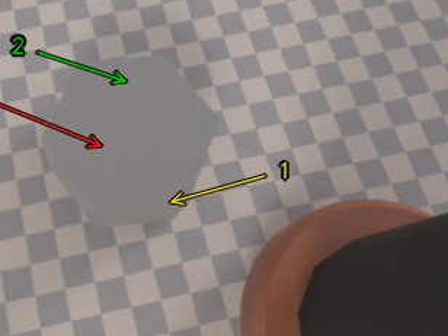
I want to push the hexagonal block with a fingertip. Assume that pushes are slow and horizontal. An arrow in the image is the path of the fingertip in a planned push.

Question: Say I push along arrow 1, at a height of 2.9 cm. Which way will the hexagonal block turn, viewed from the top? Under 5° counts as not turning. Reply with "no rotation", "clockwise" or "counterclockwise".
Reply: clockwise

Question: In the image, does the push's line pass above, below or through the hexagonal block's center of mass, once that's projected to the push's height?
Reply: Below it

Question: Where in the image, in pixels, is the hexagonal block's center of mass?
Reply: [127, 144]

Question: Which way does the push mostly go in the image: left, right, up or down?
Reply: left

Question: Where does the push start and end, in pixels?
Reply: From [264, 175] to [171, 201]
